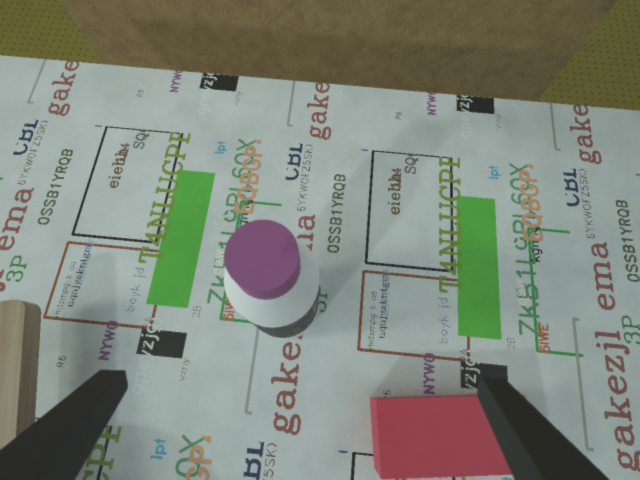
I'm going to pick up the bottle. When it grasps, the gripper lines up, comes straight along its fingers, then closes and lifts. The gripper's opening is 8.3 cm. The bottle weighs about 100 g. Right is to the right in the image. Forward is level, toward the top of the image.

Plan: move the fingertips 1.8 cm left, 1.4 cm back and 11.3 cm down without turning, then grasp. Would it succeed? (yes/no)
no

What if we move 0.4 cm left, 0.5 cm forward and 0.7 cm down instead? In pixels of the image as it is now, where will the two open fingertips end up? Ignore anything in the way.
(126, 355) and (448, 362)

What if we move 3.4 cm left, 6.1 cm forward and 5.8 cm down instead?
(130, 224) and (326, 228)

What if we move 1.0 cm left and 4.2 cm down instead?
(153, 376) and (399, 382)

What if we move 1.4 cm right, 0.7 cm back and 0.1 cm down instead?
(184, 410) and (541, 417)
